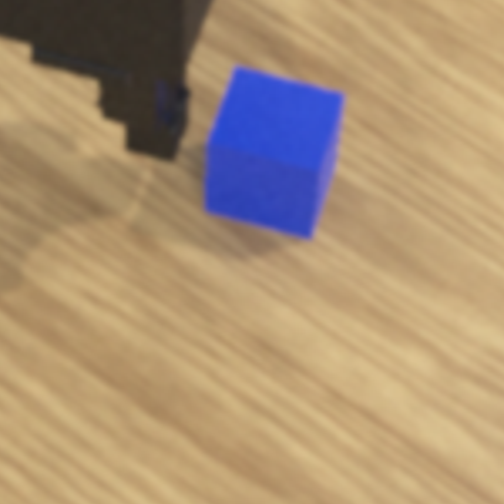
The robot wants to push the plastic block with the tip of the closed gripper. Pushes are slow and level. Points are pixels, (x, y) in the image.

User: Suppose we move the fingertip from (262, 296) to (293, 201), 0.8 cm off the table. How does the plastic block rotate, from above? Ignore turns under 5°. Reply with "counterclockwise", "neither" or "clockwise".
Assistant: counterclockwise
